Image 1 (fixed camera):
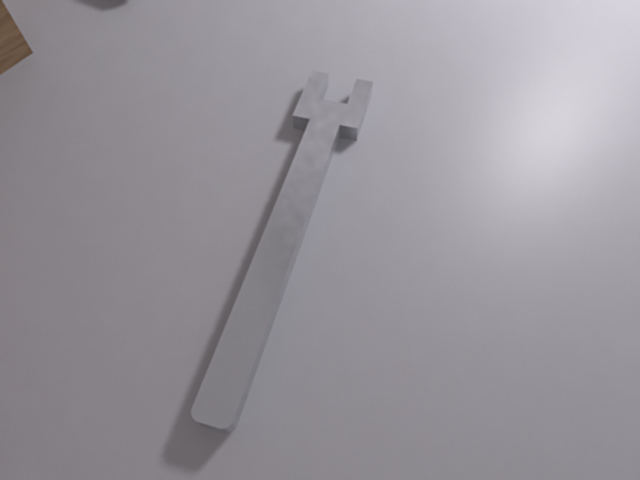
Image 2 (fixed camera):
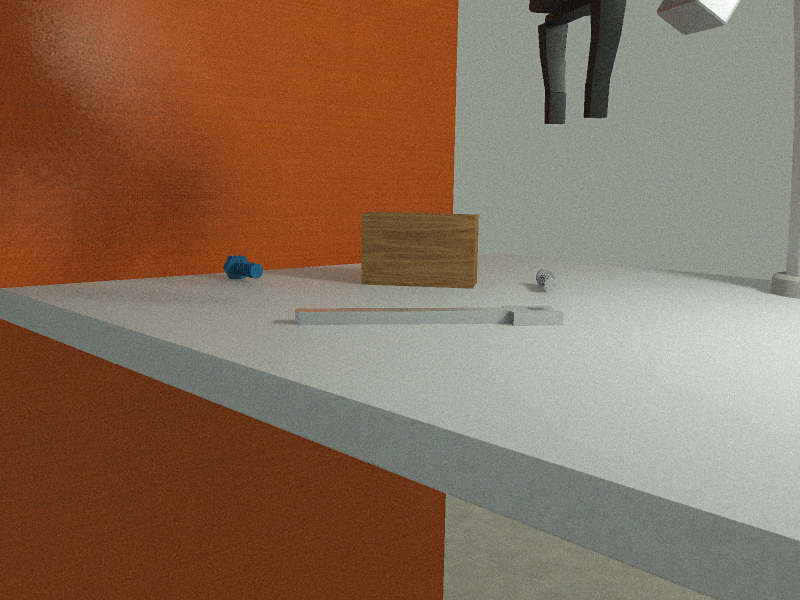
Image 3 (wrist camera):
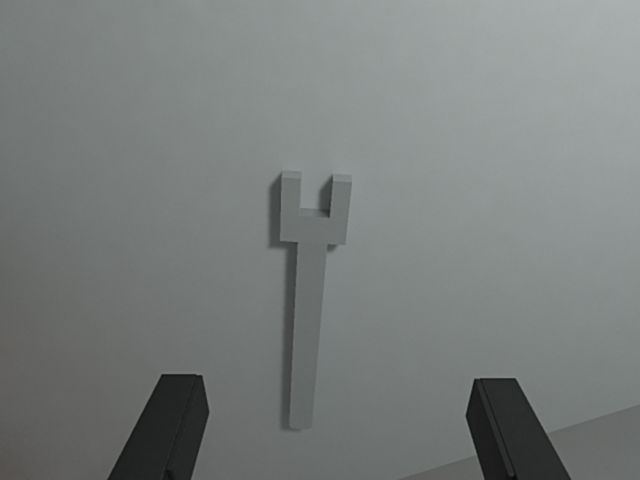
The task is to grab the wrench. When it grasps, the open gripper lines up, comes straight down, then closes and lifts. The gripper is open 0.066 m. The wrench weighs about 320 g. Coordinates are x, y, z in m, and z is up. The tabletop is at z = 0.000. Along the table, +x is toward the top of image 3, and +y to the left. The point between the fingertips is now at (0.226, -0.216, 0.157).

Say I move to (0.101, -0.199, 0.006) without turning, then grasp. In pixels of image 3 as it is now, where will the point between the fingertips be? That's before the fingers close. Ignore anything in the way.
(305, 341)

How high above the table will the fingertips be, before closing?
0.006 m

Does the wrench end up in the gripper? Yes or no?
Yes

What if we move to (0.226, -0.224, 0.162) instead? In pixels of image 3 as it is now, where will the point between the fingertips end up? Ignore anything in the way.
(369, 409)

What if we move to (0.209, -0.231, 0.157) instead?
(391, 439)

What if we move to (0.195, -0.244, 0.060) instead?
(392, 275)

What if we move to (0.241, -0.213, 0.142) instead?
(325, 307)
